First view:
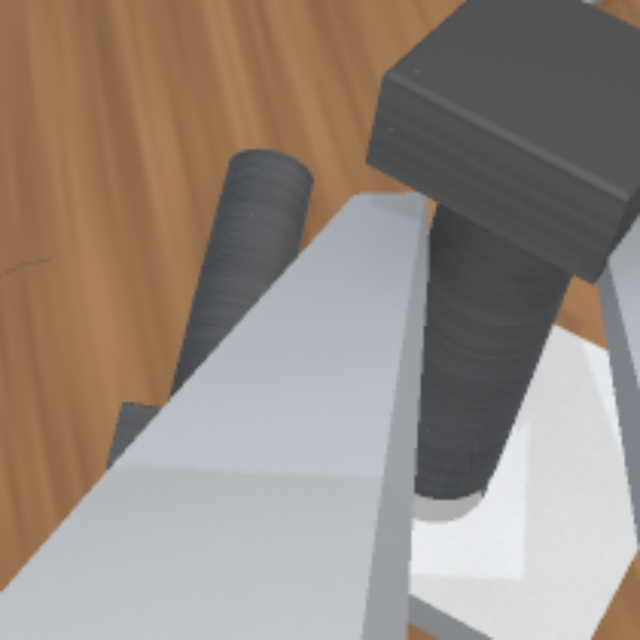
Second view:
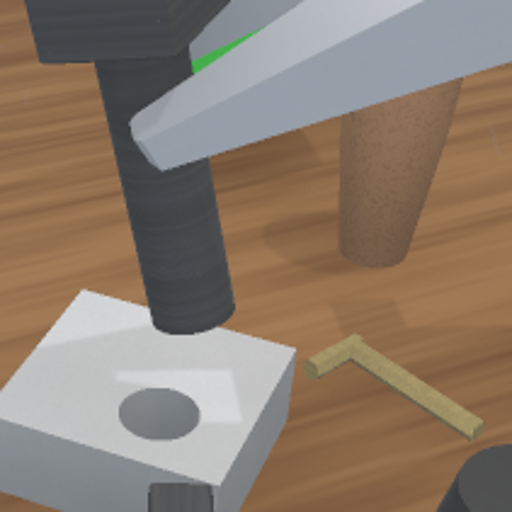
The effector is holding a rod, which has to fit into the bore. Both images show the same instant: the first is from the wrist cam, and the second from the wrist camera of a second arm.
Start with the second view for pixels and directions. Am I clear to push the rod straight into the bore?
Not yet. Swing the rod's rear end 14° to the right and 7° nearer to the camera, pivoting on its tip. Move the rod 0.50 cm to the left and 0.09 cm nearer to the camera. Then slide it straight in.
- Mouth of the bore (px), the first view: (435, 471)
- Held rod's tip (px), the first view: (438, 448)
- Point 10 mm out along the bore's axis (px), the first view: (436, 446)
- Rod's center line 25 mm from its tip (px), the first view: (480, 318)
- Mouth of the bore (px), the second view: (159, 413)
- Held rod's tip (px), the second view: (193, 313)
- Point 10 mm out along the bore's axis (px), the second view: (161, 370)
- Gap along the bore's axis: 2.23 cm
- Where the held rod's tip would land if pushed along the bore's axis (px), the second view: (186, 412)
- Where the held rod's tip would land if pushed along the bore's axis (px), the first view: (435, 506)
